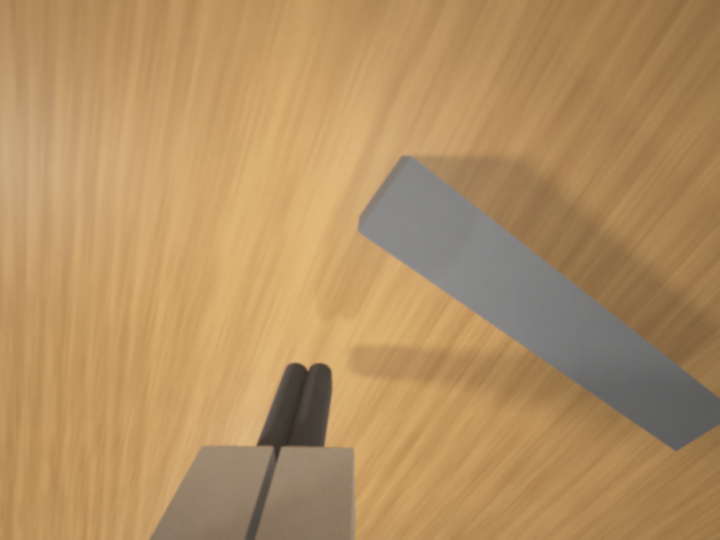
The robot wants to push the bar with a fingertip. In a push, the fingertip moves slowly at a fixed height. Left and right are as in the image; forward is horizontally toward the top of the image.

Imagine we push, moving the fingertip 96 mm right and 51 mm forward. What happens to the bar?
It slides, and turns clockwise by about 30° (seen from above).

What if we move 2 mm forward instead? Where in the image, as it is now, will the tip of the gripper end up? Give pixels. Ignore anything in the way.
(309, 373)

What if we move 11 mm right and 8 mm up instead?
(333, 390)
